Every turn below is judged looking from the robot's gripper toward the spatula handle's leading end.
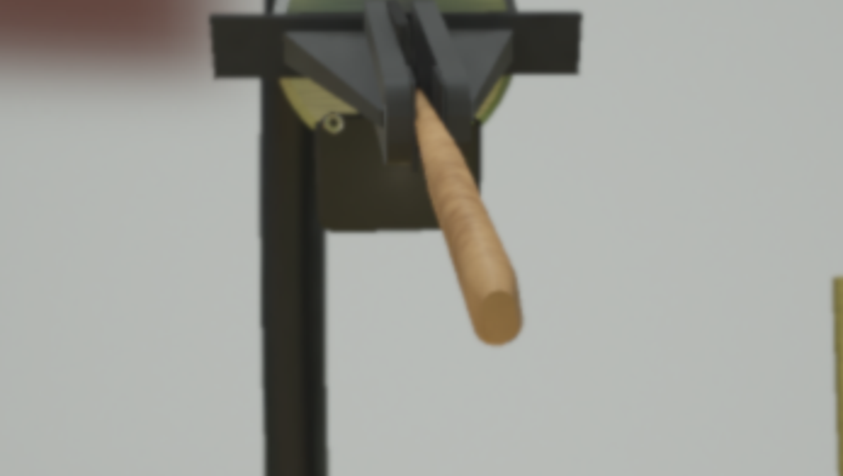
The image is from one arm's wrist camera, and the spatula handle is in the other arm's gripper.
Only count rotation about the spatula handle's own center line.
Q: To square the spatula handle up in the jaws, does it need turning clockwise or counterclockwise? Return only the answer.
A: counterclockwise
